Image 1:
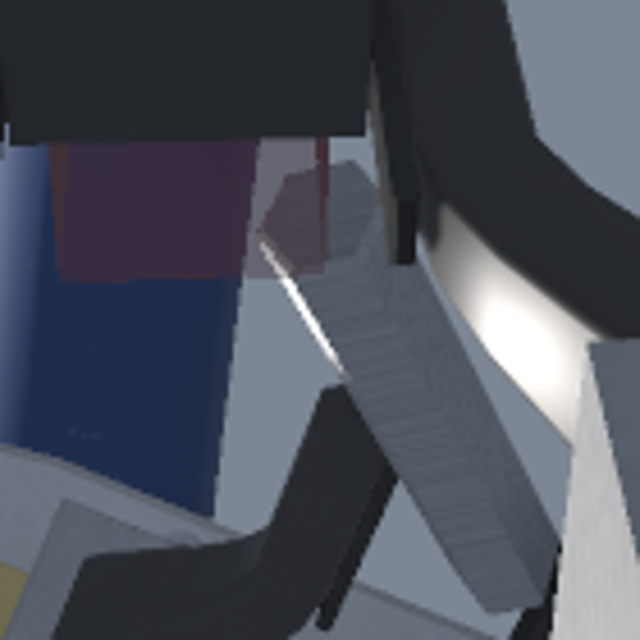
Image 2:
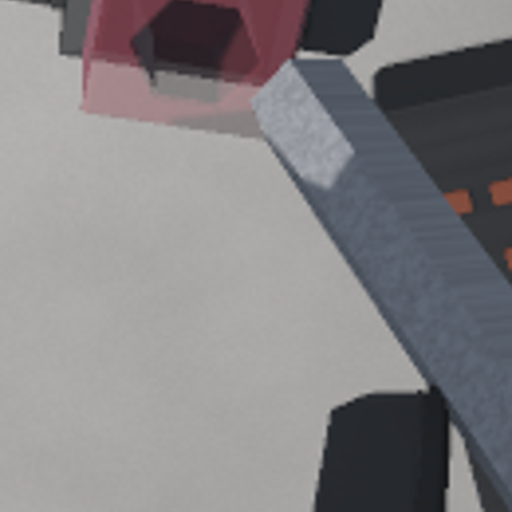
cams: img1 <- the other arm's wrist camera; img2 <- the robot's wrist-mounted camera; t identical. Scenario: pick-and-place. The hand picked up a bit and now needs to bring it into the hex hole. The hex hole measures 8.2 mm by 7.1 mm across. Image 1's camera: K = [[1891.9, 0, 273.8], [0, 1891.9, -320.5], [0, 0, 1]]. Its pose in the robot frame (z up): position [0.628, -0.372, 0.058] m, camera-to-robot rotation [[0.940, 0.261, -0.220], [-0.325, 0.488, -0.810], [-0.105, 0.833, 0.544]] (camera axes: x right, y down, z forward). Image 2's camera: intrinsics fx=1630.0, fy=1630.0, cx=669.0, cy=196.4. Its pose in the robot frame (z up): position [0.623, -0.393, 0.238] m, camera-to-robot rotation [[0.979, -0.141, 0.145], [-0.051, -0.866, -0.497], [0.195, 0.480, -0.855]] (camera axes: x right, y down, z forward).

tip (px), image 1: (320, 214)
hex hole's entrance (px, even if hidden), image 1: (192, 189)
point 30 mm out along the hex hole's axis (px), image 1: (199, 524)
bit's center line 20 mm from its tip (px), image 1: (421, 398)
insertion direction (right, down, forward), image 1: [0.01, -0.83, -0.56]
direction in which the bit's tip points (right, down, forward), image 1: [-0.31, -0.72, -0.62]
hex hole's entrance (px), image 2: (197, 53)
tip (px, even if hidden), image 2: (301, 96)
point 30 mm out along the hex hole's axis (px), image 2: (223, 305)
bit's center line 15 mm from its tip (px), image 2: (397, 233)
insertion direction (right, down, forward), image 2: [-0.28, -0.51, 0.82]
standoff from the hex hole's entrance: 2.8 mm
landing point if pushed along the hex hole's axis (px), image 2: (297, 77)
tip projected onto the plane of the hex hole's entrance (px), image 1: (322, 178)
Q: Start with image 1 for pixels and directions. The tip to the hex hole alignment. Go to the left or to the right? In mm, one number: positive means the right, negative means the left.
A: -6.7
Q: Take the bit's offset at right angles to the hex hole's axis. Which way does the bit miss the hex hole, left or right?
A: right
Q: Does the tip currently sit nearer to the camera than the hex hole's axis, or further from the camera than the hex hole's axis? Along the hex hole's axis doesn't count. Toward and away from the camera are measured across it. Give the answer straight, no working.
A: further
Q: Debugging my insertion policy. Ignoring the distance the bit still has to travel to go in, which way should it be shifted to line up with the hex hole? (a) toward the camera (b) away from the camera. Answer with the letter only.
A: a
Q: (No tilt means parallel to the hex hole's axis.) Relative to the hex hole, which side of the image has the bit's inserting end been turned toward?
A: Left
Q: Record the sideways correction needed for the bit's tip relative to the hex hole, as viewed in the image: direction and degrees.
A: Right, 18.8°
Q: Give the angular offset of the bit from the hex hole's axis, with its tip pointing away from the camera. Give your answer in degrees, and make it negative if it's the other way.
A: -6.3
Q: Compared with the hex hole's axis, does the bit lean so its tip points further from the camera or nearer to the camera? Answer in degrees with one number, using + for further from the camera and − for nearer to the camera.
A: -6.3
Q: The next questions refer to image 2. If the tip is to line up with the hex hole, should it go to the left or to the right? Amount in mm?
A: 6.2 mm left
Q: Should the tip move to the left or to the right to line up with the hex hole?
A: left
